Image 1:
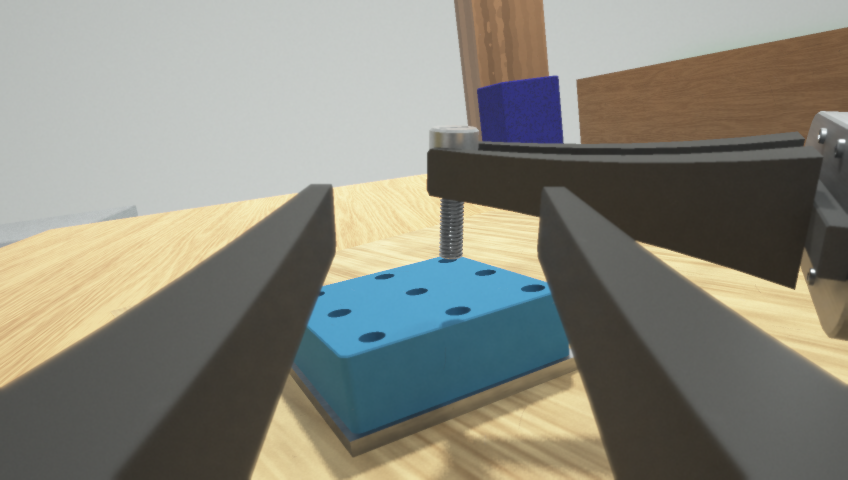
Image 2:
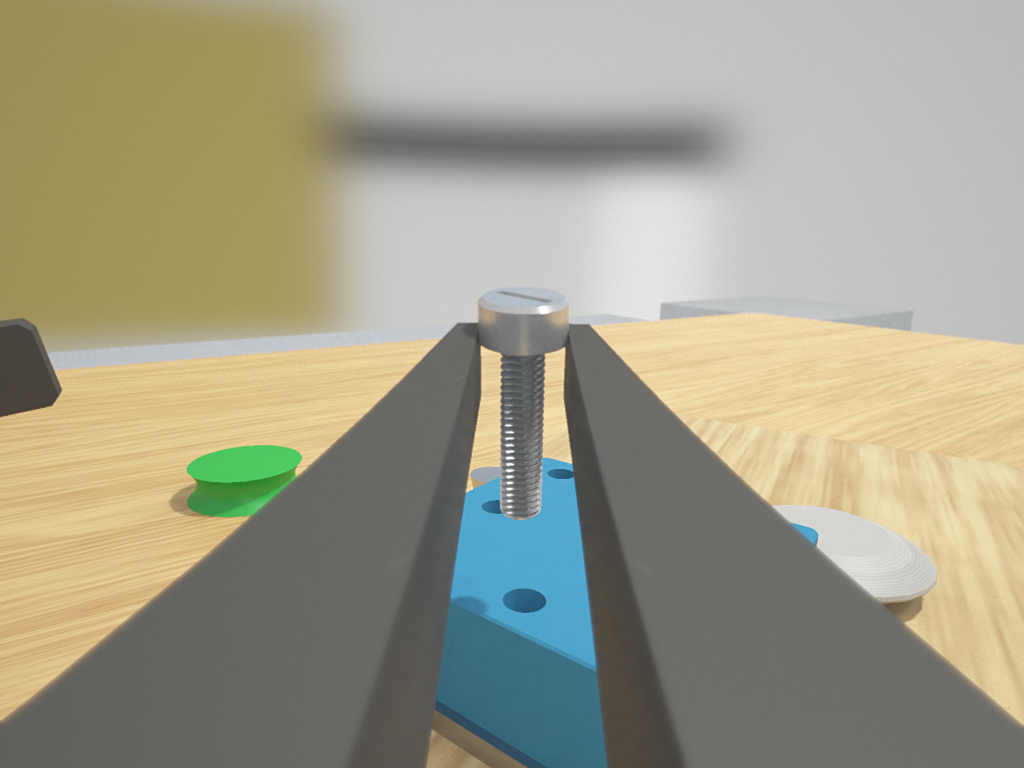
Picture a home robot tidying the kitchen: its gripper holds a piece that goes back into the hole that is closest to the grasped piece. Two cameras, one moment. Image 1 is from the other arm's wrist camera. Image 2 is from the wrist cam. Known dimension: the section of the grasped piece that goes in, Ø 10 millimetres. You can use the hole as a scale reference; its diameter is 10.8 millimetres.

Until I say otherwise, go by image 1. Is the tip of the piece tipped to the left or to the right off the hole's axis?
left
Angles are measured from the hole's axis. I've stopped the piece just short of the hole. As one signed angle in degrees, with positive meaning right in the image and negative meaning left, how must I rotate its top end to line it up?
-8.1°
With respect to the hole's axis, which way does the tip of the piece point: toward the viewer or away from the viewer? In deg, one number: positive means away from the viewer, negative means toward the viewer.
4.8
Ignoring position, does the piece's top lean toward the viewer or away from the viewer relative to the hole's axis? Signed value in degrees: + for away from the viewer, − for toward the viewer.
-4.8
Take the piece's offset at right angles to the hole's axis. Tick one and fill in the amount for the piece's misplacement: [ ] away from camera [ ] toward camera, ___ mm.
Toward camera, 1.7 mm
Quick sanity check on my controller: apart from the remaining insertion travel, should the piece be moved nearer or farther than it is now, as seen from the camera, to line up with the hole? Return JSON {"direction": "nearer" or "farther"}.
{"direction": "farther"}
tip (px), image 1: x=450, y=255
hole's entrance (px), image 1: x=458, y=310
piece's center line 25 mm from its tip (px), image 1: x=452, y=195
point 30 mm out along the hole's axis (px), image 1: x=449, y=241
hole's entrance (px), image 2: x=524, y=600
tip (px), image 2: x=520, y=509
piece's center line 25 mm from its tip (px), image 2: x=522, y=413
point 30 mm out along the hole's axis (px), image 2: x=528, y=486
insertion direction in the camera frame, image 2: [-0.02, 0.97, 0.23]
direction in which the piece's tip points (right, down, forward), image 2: [-0.01, 0.92, 0.38]
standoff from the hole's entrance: 24.4 mm
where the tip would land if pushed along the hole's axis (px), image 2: x=518, y=601
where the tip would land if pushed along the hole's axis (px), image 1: x=457, y=312
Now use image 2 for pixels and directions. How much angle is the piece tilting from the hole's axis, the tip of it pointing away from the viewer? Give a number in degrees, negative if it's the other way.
9.4
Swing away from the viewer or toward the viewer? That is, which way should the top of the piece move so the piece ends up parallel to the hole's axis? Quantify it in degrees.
away, 9.4 degrees
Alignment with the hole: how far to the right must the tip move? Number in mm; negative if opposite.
1.6
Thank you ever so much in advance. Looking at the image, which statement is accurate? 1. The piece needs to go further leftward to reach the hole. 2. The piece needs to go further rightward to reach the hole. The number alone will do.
2
